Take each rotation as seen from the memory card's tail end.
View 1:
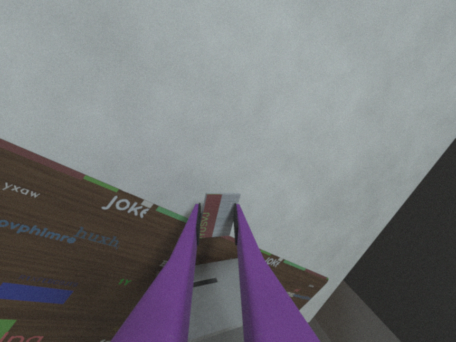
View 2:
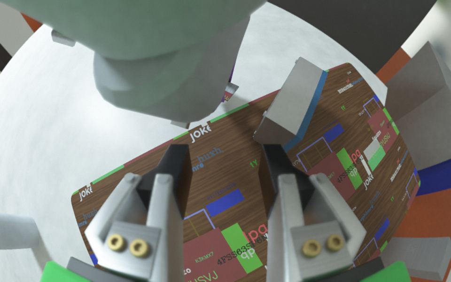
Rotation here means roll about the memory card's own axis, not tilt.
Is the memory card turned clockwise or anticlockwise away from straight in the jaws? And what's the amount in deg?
24.2 degrees anticlockwise
